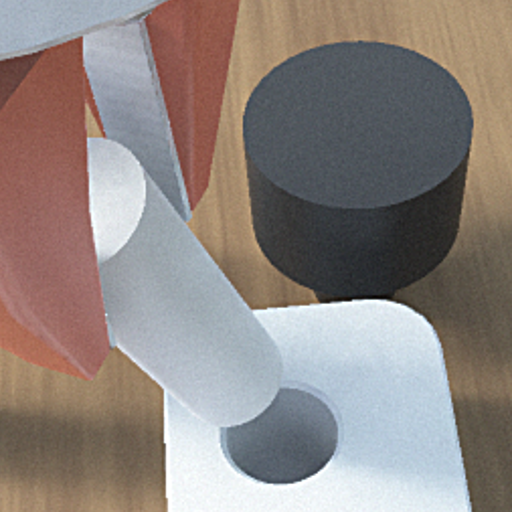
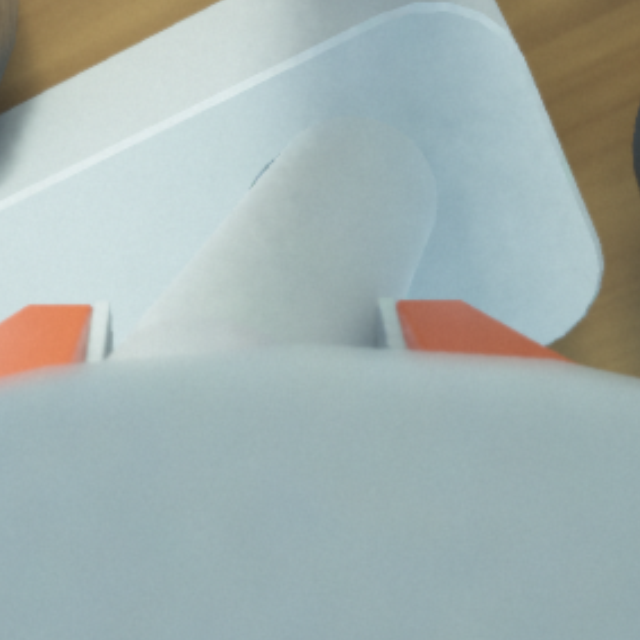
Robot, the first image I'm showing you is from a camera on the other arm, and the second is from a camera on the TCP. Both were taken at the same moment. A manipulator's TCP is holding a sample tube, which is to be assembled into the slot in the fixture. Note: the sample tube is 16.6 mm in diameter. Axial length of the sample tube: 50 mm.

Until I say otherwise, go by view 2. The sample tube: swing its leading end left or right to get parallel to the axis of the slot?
left
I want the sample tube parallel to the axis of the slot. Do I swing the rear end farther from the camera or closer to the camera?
farther
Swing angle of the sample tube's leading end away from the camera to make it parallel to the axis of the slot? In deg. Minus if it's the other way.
-12
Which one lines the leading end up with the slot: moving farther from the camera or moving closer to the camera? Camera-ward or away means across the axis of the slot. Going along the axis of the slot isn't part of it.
farther
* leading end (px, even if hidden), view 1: (232, 377)
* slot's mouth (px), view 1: (281, 431)
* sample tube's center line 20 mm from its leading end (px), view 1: (182, 321)
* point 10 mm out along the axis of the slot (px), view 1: (278, 397)
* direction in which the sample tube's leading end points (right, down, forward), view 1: [0.29, 0.25, 0.93]
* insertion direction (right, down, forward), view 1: [0.04, 0.45, 0.89]
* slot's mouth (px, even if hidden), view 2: (333, 219)
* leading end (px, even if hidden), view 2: (354, 195)
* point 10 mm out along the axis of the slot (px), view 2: (340, 266)
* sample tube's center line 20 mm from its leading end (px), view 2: (311, 268)
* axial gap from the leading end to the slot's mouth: 9.6 mm
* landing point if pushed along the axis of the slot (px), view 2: (347, 152)
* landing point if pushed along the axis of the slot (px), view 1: (238, 410)
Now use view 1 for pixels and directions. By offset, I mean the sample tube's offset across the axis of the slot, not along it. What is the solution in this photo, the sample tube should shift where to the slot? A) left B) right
B
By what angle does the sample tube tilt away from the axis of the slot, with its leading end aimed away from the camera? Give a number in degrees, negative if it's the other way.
9
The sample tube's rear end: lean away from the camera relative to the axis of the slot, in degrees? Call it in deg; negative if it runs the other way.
-9
